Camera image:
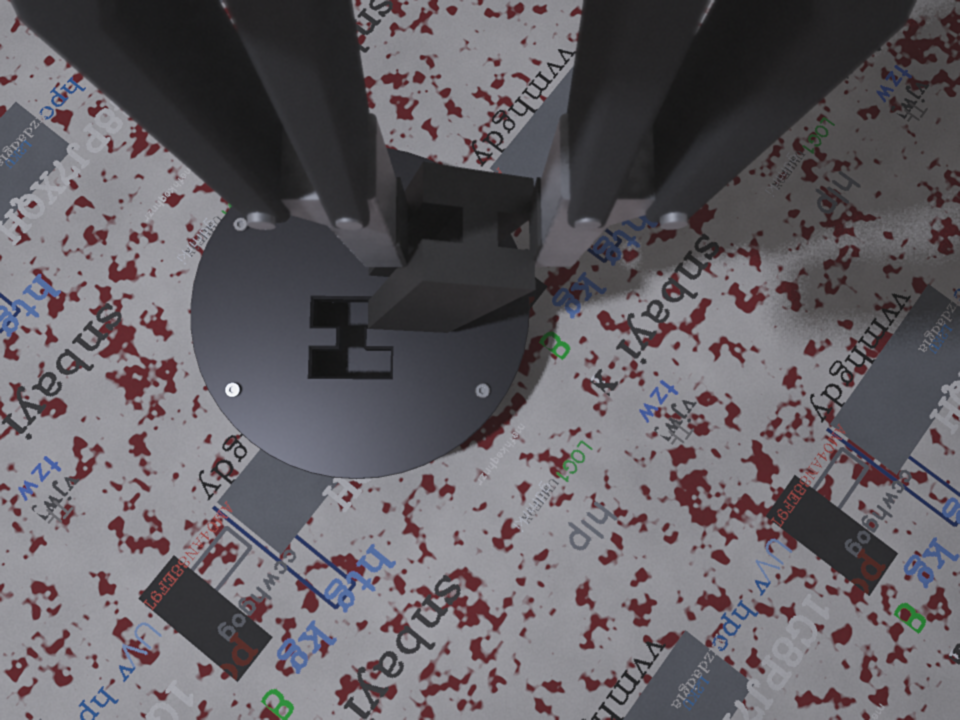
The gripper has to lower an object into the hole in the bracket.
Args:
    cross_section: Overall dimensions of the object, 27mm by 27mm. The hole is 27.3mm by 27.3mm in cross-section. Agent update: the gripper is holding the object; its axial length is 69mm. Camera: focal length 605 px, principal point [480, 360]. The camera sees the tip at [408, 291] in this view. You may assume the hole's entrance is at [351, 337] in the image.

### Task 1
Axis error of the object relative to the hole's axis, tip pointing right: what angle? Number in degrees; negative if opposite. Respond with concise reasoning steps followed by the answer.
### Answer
Tip at [408, 291]
50 mm back along its center line: [454, 250]
If it were straight, that would be at [389, 245]
The difference has a component of 64.6 px right
At about 3.94 px/mm, that's 64.6 / 3.94 = 16.4 mm
Its back end leans asin(16.4 / 50) = 19° that way, so its tip points left
Answer: -19
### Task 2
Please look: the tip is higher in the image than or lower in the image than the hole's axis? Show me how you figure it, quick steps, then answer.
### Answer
Tip at [408, 291], hole at [351, 337]
Gap along the axis ≈ 10.6 mm
Pushed straight in, it lands at [411, 297]
Its miss has a component of 39.5 px up in the image
Scale that way ≈ 2.82 px/mm
Offset = 39.5 / 2.82 = 14.0 mm
Answer: higher
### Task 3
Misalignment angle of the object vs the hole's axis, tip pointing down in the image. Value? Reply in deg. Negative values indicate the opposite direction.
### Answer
0
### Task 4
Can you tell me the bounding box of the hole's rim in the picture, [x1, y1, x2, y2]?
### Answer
[310, 298, 391, 376]
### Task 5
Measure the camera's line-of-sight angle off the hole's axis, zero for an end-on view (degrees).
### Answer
14
